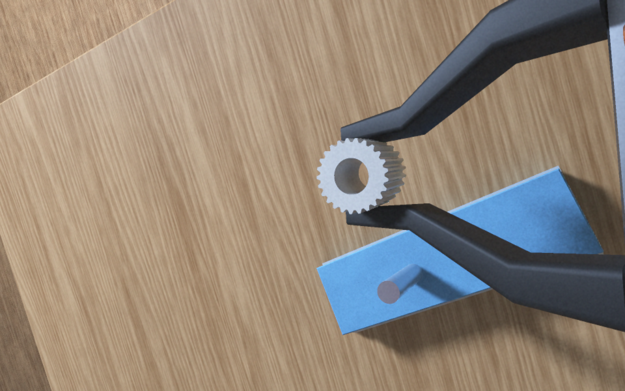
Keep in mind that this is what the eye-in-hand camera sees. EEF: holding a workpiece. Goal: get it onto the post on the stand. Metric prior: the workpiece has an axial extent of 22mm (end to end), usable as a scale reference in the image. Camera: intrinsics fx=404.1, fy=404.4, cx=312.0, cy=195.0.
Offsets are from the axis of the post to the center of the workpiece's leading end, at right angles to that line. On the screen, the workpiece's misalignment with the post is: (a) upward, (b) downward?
(a) upward

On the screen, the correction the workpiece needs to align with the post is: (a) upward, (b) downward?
(b) downward

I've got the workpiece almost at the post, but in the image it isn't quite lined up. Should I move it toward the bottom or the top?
bottom

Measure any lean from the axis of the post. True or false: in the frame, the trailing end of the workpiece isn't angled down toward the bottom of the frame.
False

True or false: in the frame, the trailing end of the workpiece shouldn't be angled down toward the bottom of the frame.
True
